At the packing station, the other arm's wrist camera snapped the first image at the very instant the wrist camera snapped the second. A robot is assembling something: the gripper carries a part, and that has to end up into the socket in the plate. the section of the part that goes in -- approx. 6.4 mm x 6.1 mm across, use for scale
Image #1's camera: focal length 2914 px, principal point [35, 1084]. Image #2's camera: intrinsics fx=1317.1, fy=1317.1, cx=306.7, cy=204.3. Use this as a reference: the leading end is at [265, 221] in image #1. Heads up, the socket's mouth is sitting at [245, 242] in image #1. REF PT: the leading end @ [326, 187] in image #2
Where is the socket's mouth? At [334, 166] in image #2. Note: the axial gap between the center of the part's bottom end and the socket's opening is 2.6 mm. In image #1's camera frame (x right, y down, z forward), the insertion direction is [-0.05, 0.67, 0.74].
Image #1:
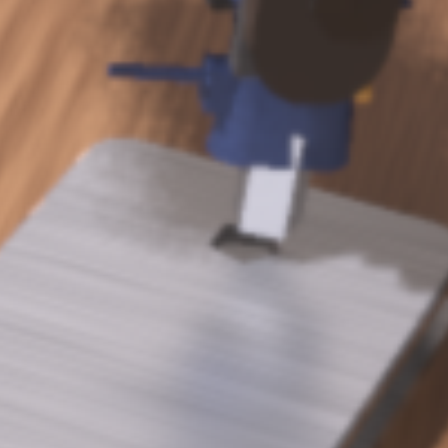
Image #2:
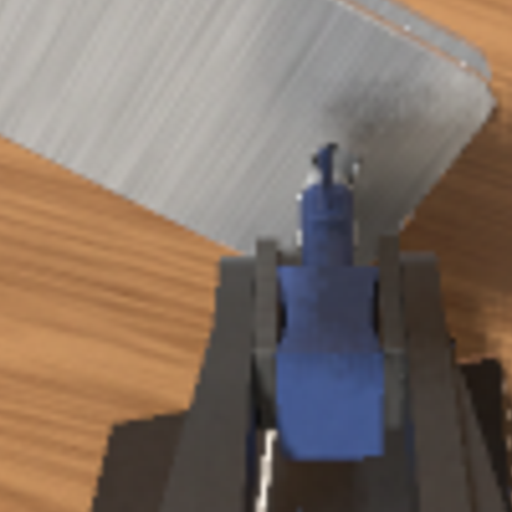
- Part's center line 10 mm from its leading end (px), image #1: [284, 117]
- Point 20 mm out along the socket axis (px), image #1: [269, 36]
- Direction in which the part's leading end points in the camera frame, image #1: [-0.12, 0.71, 0.69]
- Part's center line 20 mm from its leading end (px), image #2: [328, 302]
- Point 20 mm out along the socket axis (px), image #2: [326, 267]
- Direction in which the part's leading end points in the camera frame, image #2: [0.00, -0.64, 0.77]
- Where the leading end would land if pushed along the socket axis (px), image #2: [327, 175]
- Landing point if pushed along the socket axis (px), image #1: [261, 247]
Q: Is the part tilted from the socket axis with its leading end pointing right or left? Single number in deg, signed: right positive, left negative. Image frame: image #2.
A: -4
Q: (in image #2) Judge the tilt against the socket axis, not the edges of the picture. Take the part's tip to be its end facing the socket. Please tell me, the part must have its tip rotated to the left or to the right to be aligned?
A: To the right.
